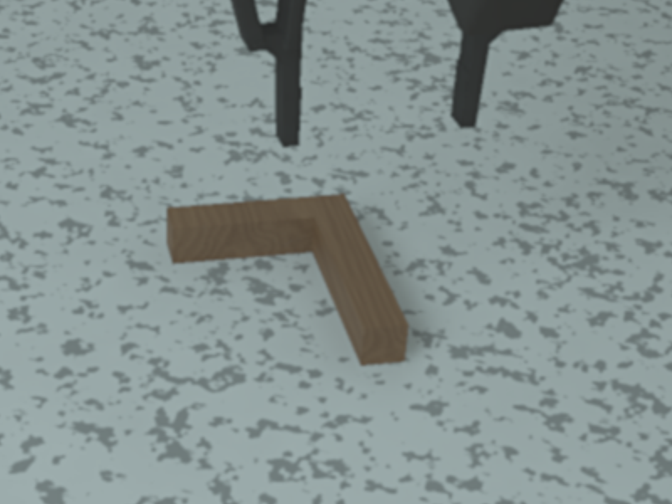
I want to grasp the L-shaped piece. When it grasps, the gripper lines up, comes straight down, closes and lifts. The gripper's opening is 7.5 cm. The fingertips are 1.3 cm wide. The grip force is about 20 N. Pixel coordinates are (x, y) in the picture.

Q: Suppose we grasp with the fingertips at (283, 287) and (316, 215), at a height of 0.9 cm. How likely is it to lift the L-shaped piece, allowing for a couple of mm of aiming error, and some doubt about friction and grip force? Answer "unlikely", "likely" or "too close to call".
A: too close to call
